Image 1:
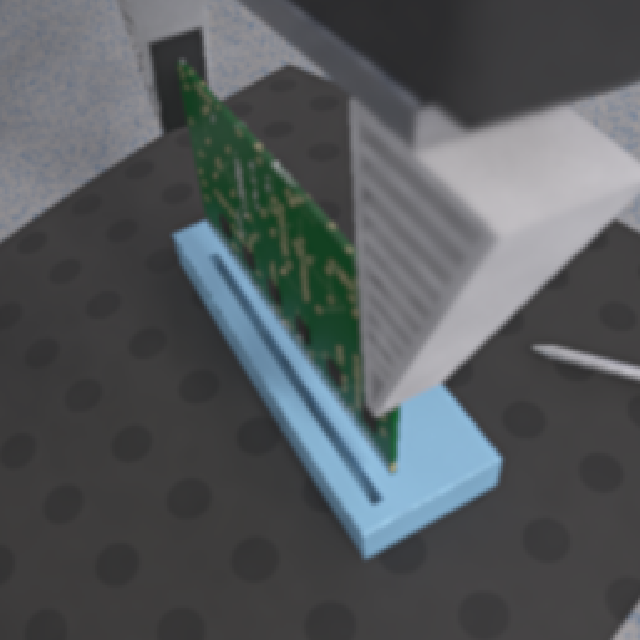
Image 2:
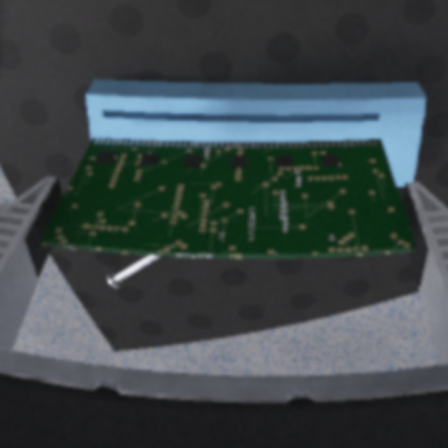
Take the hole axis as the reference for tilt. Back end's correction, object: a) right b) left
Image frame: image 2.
a
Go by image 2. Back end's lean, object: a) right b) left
b
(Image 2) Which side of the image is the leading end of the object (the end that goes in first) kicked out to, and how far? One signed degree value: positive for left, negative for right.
-2°
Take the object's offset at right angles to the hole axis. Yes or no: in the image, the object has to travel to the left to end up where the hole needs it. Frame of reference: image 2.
No
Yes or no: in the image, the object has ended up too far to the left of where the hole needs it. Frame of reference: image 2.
Yes
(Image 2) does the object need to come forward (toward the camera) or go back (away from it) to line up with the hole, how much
forward, 2 mm
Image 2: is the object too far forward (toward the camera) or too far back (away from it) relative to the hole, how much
too far back, 2 mm
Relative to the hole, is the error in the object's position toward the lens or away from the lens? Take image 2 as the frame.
Away from the lens
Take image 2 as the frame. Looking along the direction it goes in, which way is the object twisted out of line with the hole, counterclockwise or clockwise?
It's twisted 2° counterclockwise out of line.
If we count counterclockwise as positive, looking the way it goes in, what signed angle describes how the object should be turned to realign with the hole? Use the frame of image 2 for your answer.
-2°
